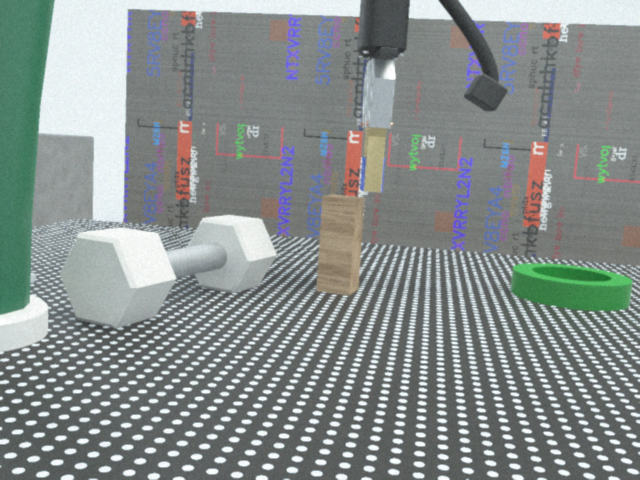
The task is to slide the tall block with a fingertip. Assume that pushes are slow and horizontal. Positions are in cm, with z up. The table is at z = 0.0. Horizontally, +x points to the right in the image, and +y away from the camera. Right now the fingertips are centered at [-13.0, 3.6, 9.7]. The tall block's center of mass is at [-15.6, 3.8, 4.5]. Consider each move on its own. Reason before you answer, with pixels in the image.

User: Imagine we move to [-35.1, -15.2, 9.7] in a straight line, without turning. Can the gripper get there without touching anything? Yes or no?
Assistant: Path of the gripper's tip: [371, 191] to [61, 190]
Height above the table: 9.7 cm to 9.7 cm
Nothing is in the way.
Answer: Yes

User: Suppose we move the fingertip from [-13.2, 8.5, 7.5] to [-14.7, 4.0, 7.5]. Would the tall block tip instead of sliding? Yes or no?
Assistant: Center of mass: [340, 243]
Path: [364, 209] to [352, 212]
The push is 7.5 cm up, and the edge of the base is 1.7 cm past the center of mass.
Tipping takes table friction over about 0.2, and most tables have more.
Answer: Yes
